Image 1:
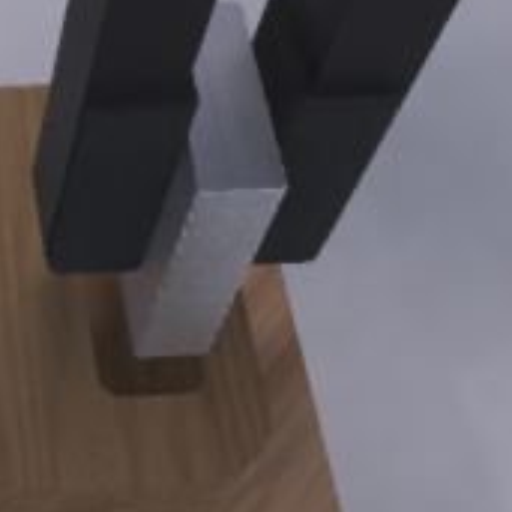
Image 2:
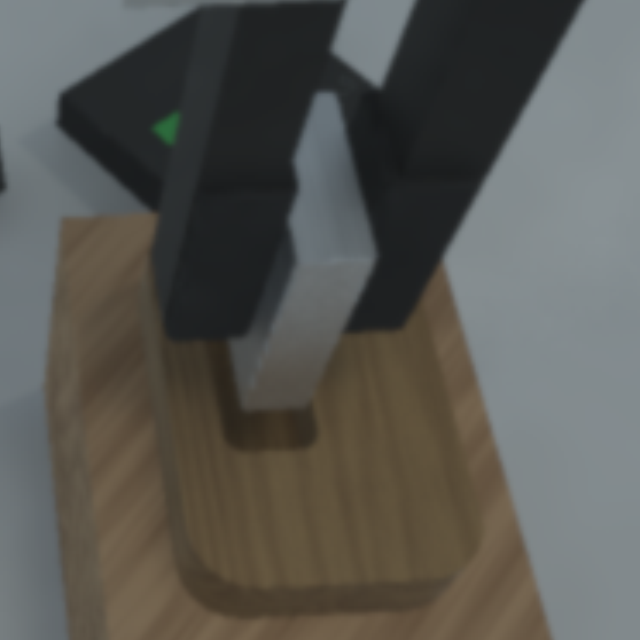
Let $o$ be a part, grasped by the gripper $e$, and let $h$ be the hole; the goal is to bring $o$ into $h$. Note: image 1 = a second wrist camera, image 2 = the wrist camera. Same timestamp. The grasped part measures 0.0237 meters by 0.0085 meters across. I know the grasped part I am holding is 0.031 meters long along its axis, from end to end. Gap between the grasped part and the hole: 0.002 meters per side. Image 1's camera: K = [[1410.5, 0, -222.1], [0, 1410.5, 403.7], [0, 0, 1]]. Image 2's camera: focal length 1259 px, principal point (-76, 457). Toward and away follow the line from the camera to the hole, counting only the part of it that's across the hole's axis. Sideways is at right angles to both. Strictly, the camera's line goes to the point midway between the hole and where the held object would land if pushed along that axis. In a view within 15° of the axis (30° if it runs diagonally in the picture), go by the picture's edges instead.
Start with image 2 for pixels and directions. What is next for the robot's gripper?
It's lined up and straight, so push it straight in.
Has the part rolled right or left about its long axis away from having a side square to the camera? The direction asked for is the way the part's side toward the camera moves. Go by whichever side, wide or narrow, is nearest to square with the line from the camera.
Right
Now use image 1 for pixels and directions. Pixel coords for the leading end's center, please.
(154, 268)
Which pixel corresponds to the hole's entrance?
(136, 295)
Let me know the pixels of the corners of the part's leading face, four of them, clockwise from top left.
(103, 188), (173, 185), (209, 354), (134, 358)
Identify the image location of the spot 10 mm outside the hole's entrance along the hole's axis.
(153, 248)
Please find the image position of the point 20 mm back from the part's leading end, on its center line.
(194, 163)
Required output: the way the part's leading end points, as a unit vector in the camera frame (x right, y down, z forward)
[0.03, 0.47, 0.88]
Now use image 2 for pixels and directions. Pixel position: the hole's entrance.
(256, 360)
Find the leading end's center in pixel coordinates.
(259, 331)
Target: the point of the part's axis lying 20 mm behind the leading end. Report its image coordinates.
(294, 237)
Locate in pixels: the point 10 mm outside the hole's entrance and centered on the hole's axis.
(272, 319)
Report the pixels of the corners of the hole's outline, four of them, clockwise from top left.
(195, 279), (285, 275), (322, 448), (225, 453)
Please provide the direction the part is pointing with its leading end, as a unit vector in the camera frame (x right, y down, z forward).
[0.03, 0.47, 0.88]
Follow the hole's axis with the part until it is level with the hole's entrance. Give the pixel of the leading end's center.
(250, 358)
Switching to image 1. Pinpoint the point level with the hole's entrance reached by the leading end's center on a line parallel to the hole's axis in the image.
(143, 298)
